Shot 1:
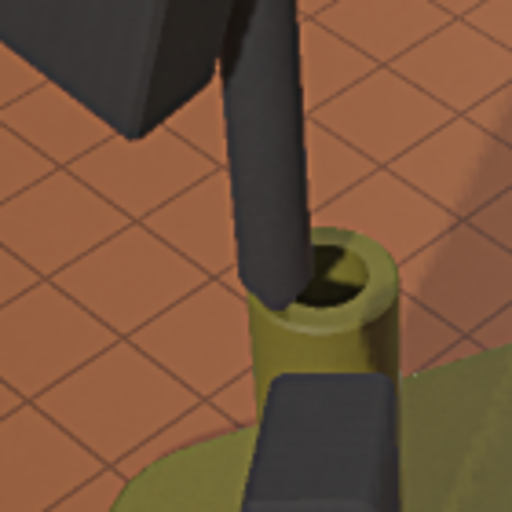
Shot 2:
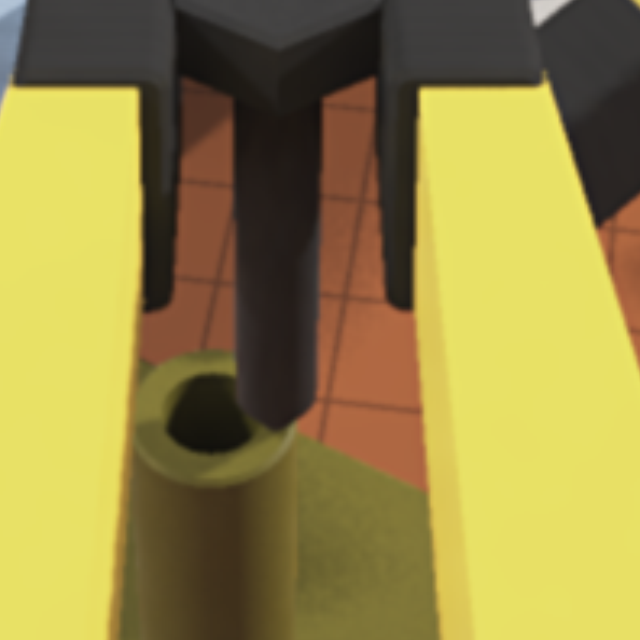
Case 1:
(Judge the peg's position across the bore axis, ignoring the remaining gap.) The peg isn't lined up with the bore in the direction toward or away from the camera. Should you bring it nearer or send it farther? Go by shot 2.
Farther

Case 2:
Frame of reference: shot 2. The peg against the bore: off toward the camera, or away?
toward the camera

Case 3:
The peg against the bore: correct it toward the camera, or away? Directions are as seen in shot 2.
away

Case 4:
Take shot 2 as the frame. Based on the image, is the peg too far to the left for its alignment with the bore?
No

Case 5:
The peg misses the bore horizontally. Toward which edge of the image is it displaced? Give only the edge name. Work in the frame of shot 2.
right

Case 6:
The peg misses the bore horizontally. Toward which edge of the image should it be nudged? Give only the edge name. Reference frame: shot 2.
left
